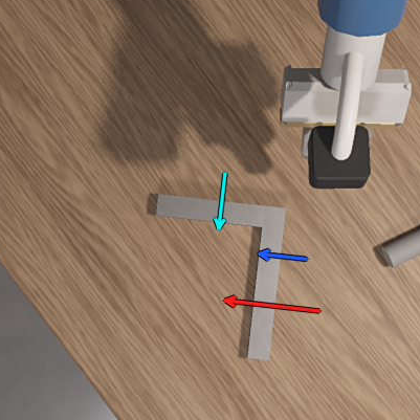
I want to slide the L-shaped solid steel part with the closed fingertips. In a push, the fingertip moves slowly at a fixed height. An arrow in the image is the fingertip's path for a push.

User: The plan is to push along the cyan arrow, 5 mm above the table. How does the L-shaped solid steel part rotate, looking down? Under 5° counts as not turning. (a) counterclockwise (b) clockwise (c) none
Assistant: a
